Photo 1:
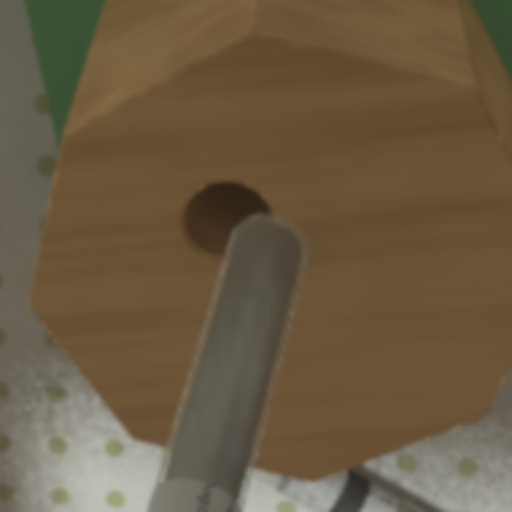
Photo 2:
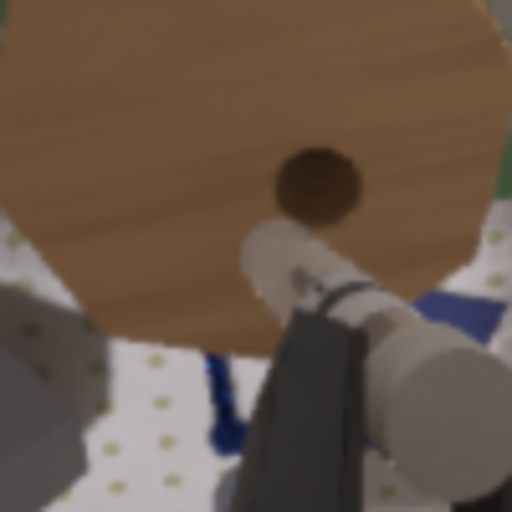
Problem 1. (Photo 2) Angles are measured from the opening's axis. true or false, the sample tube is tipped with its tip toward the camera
false

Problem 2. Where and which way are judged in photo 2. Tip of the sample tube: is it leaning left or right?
Left.

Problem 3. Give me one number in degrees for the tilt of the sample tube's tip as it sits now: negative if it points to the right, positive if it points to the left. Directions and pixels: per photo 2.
+10.2°

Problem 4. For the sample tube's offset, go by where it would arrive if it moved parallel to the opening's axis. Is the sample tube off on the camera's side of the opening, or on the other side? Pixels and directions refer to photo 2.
the other side

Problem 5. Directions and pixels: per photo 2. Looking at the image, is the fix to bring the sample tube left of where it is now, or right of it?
The fix is to bring it right.

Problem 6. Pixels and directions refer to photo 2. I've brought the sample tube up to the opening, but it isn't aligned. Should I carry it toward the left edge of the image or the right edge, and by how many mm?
The right edge, 6.5 mm

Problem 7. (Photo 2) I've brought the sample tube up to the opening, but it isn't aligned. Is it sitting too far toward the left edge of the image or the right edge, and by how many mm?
The left edge, 6.5 mm
